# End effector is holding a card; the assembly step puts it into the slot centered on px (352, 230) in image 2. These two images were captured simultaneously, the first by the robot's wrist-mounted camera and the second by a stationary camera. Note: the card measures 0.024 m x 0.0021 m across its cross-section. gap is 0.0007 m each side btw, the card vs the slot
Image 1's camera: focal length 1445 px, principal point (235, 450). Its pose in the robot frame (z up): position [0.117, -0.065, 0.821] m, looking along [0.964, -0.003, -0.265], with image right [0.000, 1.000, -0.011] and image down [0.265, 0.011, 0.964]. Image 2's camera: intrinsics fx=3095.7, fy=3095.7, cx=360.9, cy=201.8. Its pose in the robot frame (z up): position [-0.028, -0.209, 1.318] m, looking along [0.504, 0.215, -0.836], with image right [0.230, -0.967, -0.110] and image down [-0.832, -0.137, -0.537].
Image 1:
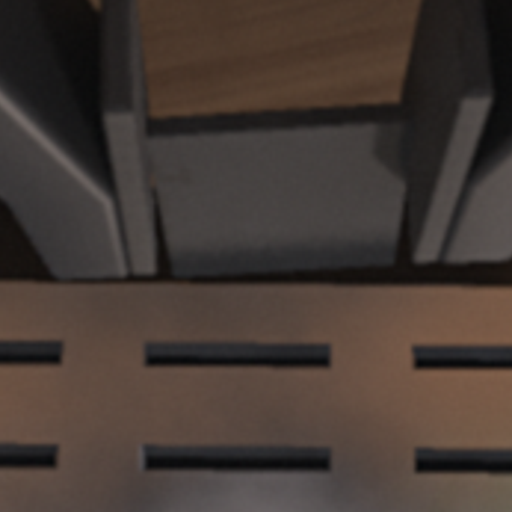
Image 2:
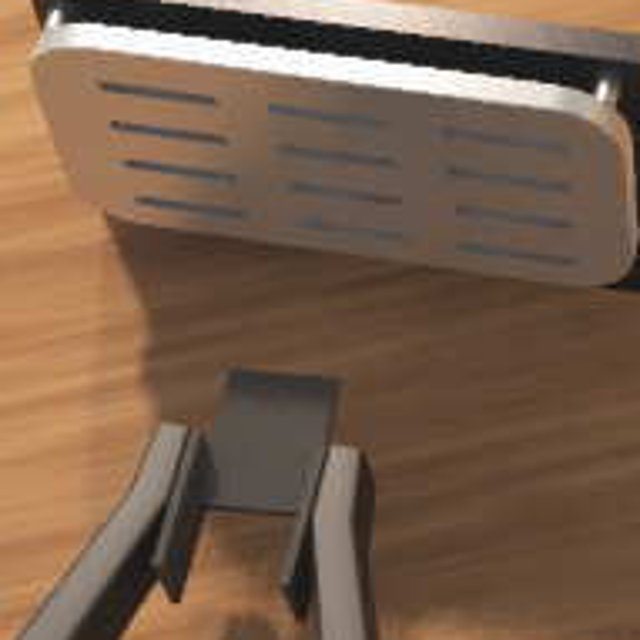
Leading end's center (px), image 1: (282, 262)
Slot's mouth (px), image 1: (237, 354)
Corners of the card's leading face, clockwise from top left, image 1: (173, 260), (391, 247), (392, 264), (174, 277)
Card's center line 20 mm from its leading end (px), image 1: (281, 180)
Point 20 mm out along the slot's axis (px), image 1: (237, 301)
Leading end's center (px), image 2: (285, 375)
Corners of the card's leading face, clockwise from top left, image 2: (229, 367), (340, 377), (342, 382), (231, 372)
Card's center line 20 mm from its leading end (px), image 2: (266, 459)
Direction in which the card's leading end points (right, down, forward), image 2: [0.19, -0.84, 0.51]
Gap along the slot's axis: 38.5 mm
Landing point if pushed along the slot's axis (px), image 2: (328, 221)
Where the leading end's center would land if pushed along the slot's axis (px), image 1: (273, 373)

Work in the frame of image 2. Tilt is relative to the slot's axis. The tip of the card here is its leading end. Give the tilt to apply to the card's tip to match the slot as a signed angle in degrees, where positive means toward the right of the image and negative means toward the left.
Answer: +2°

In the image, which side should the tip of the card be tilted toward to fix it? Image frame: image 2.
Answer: Right

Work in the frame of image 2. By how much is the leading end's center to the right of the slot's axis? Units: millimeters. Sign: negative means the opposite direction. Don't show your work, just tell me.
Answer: -5.5

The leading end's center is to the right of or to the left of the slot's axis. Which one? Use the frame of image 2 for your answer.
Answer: Left

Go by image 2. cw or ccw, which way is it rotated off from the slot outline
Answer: ccw

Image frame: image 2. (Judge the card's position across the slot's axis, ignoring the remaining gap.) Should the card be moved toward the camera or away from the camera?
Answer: away from the camera

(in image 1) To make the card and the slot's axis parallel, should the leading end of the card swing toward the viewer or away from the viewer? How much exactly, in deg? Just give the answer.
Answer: 0°

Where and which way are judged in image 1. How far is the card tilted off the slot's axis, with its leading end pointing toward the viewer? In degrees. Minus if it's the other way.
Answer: 0
